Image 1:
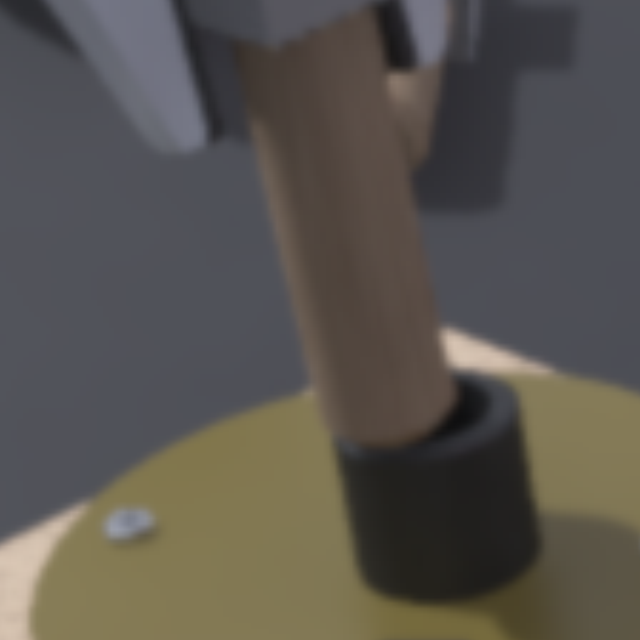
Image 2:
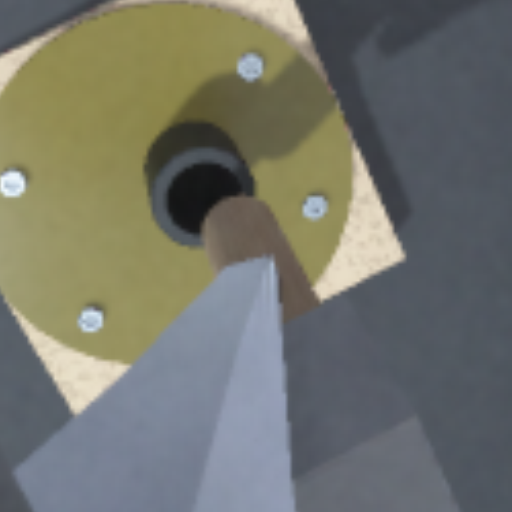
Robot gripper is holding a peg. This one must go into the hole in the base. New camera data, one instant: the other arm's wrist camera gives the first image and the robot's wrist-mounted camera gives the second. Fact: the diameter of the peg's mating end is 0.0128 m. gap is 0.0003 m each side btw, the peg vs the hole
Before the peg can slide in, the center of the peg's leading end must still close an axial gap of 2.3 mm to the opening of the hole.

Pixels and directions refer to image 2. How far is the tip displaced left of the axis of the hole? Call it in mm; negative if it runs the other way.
-3.5

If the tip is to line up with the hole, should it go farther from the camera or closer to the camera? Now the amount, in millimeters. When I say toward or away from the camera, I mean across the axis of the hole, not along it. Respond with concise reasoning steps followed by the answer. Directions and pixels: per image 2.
Image 2: tip at [237, 225], hole at [204, 199]
Image 1: tip at [391, 423], hole at [424, 410]
Let g be the gap along the axis, d the offset away from image 2's camera, and s the offset to the right in image 2
s ≈ 3.5 mm
In image 2 it looks 6.1 mm out along the axis: 0.4 g + 0.92 d - 0.03 s = 6.1
In image 1 it looks -0.7 mm out along the axis: 0.89 g - 0.24 d - 0.4 s = -0.7
Solving: g = 2.3 mm, d = 5.7 mm
Answer: Closer, 5.7 mm

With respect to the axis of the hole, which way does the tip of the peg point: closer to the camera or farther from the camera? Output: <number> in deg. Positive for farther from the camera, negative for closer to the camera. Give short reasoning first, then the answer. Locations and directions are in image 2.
If it were straight, the peg would be seen about 26° from end-on
It's seen about 28° from end-on
Its rear end leans 28 - 26 = 2° farther from the camera, so its tip points closer to the camera
Answer: -2
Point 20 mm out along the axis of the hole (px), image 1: [391, 221]
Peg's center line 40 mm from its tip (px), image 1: [303, 31]
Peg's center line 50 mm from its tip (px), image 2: [319, 418]
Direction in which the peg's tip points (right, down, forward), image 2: [-0.19, -0.26, 0.95]
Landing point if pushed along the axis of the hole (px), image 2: [234, 219]
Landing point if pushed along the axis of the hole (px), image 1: [395, 444]
